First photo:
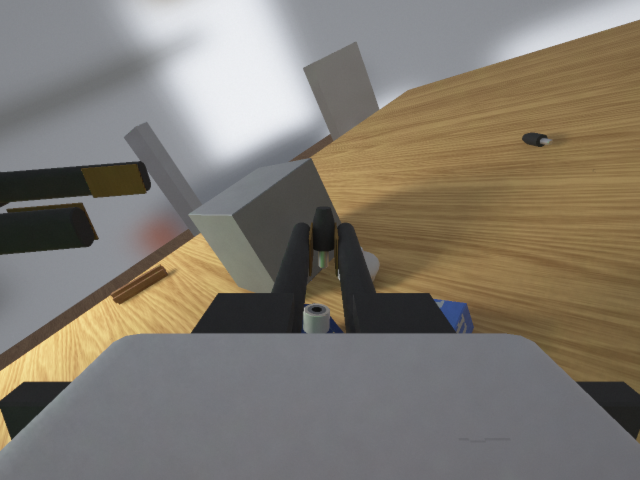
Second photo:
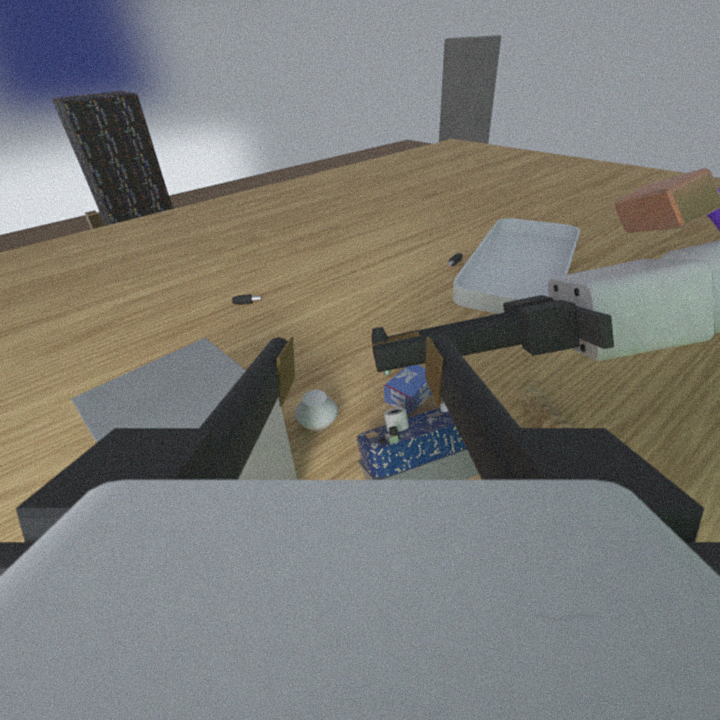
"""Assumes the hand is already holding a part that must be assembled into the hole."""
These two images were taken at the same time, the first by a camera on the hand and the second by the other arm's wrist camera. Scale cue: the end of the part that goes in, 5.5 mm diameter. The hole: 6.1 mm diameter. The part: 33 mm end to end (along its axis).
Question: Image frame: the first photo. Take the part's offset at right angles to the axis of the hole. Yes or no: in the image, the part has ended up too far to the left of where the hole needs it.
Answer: No
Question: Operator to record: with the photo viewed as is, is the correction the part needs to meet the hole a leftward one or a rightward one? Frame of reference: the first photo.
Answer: Leftward
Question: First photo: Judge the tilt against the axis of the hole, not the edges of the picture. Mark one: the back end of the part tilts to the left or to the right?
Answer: left
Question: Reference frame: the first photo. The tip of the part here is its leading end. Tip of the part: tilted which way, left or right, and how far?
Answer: 2° to the right
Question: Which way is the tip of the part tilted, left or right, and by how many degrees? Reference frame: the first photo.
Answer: Right, 2 degrees
